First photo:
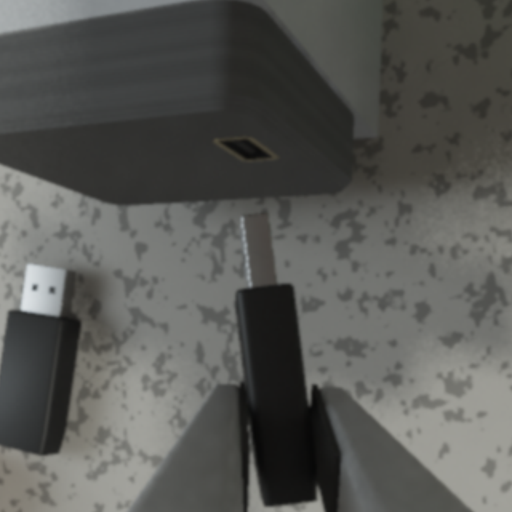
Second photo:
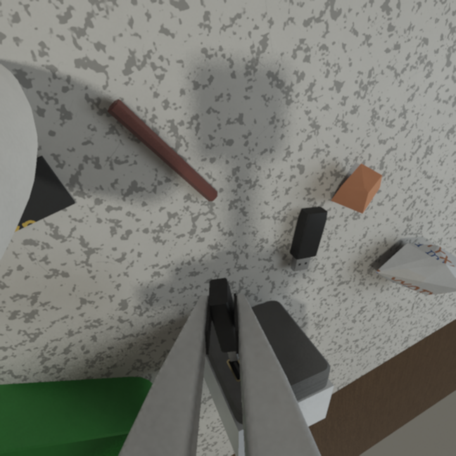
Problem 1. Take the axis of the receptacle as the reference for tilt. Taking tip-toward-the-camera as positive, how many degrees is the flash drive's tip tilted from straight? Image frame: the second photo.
-3 degrees
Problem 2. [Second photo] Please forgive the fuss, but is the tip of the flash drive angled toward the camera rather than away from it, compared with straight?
No
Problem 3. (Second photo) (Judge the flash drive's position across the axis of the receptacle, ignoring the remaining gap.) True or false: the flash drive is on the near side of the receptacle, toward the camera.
False
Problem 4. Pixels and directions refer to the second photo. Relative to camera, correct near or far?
Near
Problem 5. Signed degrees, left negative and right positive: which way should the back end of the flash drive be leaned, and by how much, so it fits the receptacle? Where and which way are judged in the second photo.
+9°
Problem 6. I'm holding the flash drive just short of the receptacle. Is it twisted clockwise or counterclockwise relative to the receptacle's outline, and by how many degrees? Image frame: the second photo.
Clockwise, 23 degrees.
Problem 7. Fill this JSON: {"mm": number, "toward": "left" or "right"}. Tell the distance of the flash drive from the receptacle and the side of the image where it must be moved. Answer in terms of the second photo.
{"mm": 1.6, "toward": "right"}
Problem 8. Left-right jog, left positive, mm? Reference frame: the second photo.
-1.6 mm
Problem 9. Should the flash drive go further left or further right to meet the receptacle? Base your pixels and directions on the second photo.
right
